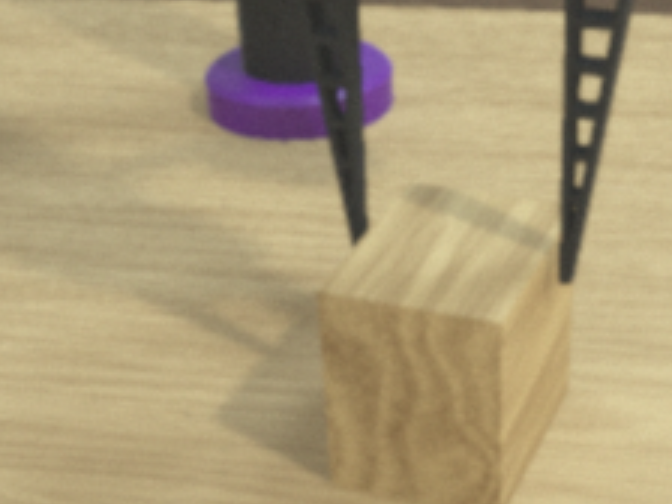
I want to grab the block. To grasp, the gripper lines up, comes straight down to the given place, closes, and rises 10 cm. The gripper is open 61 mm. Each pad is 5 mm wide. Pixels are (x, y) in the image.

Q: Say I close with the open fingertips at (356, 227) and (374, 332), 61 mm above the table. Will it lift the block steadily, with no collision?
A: No
